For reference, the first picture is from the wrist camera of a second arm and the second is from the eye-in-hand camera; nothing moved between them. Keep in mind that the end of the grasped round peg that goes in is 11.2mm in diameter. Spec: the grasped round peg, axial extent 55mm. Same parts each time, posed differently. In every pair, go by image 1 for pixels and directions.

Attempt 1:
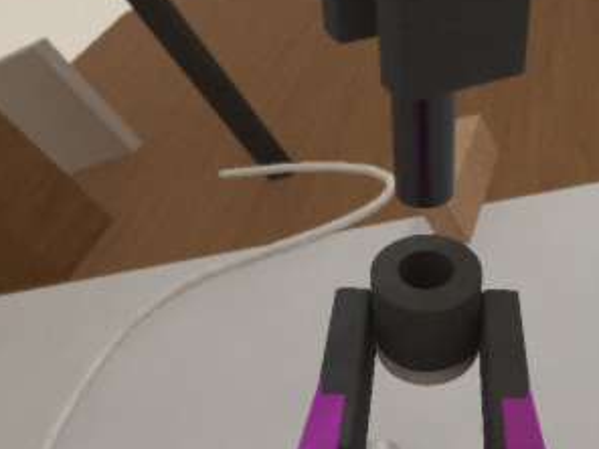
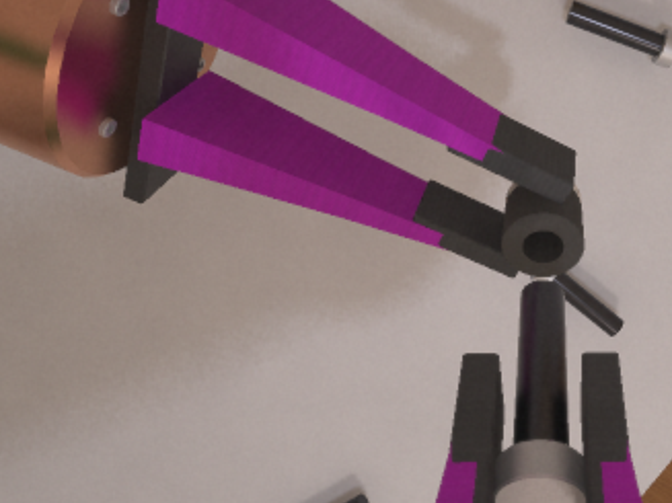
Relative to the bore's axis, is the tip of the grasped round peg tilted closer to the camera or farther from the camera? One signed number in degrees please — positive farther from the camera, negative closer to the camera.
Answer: 0
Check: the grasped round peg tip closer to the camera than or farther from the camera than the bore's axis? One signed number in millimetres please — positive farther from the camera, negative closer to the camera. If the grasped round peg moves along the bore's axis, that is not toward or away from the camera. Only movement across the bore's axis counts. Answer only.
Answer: 0.0
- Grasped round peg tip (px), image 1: (424, 190)

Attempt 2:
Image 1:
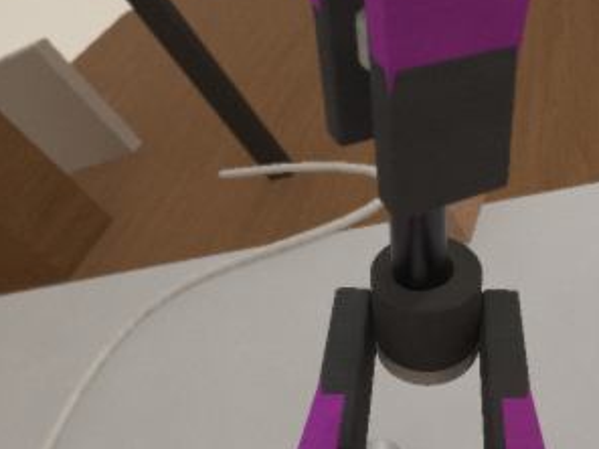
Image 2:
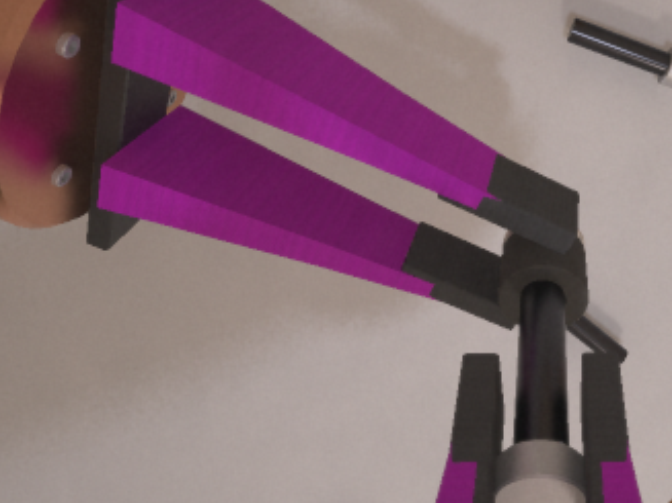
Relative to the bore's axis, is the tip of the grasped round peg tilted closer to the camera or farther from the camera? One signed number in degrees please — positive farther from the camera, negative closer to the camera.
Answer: 0
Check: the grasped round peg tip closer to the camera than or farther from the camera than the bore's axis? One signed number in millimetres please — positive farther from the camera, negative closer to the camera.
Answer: -0.9
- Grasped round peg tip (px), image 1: (419, 271)
